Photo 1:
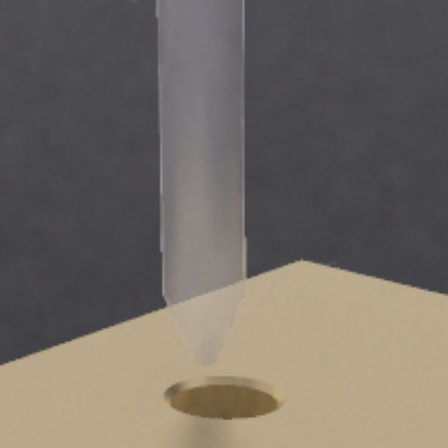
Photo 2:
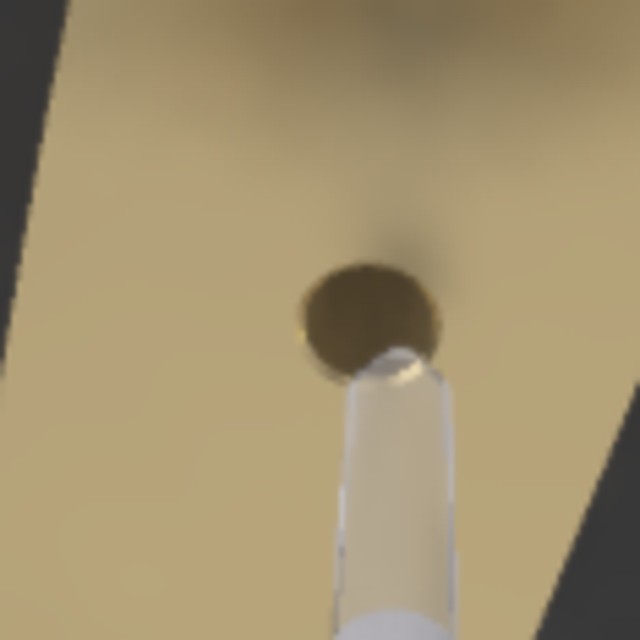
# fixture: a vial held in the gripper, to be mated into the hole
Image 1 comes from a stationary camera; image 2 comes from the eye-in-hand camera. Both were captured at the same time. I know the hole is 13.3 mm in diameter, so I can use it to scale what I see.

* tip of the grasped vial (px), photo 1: [204, 362]
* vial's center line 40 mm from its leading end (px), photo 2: [394, 590]
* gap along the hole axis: 3.5 mm
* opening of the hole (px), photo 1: [224, 397]
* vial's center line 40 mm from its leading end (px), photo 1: [200, 52]
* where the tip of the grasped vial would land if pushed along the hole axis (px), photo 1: [205, 388]
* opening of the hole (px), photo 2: [368, 327]
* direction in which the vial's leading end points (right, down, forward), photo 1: [0.06, 0.97, 0.22]
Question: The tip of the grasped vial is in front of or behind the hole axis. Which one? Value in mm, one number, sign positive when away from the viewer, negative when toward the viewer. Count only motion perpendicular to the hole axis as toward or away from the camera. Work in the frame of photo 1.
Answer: +2.9
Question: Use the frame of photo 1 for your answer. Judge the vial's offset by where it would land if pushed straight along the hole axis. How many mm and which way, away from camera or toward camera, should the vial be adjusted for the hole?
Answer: 2.9 mm toward the camera.
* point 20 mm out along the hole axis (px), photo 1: [223, 243]
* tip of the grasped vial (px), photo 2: [400, 357]
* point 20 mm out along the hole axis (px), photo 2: [361, 427]
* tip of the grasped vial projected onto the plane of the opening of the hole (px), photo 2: [401, 341]
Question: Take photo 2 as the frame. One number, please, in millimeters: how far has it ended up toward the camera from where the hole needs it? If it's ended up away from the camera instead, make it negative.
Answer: -1.4 mm
